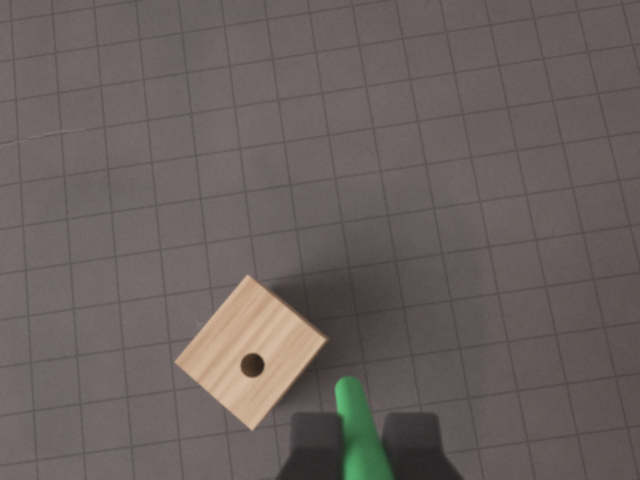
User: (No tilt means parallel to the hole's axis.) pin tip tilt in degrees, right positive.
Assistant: -3
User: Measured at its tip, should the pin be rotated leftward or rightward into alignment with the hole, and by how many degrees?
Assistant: Rightward, 3°
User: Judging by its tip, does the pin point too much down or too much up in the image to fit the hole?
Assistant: up
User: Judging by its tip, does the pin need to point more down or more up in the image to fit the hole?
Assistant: down
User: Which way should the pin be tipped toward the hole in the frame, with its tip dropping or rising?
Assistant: dropping
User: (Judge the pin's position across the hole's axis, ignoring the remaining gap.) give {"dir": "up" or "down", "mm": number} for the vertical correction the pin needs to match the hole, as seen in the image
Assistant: {"dir": "up", "mm": 4.7}
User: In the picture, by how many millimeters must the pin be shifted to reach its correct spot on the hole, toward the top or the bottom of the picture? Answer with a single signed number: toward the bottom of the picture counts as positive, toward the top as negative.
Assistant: -4.7 mm
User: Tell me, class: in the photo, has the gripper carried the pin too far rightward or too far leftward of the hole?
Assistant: It has carried it too far rightward.
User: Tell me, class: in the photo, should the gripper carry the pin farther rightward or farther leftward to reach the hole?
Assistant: It should carry it farther leftward.
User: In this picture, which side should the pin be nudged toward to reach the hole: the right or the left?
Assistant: It should be nudged toward the left.
